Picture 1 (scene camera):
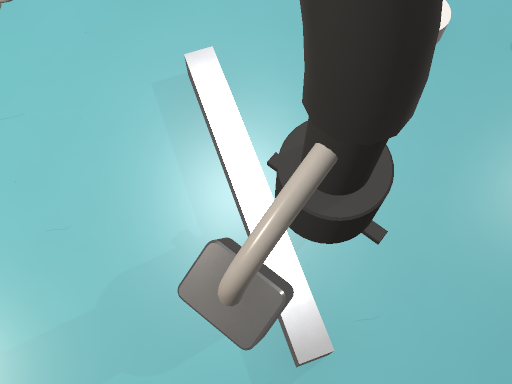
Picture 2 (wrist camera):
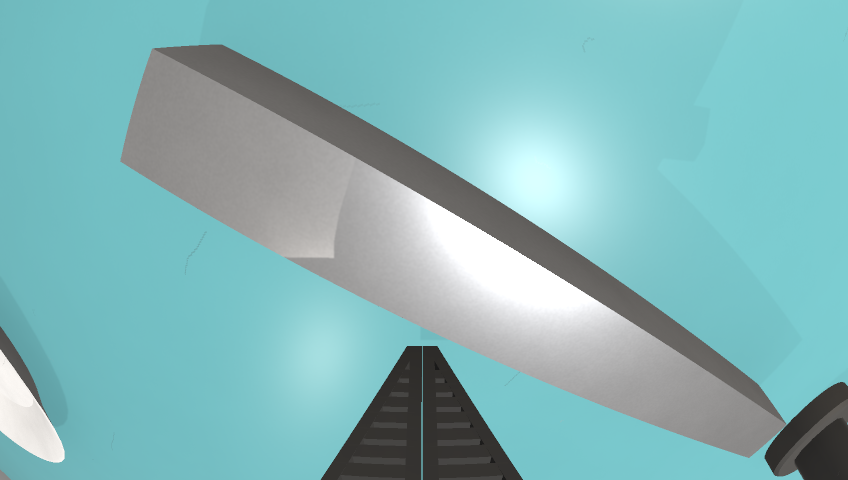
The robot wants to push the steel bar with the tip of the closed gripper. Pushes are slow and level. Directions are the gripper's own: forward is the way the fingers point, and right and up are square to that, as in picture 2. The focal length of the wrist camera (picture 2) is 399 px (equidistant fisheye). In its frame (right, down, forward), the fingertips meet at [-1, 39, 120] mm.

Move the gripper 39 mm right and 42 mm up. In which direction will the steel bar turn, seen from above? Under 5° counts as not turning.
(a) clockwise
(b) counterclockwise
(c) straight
a

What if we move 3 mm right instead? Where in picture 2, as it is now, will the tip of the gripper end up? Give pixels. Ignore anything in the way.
[432, 364]

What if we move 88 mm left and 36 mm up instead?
[140, 260]

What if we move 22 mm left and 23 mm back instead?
[341, 419]

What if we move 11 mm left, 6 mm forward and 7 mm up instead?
[388, 337]
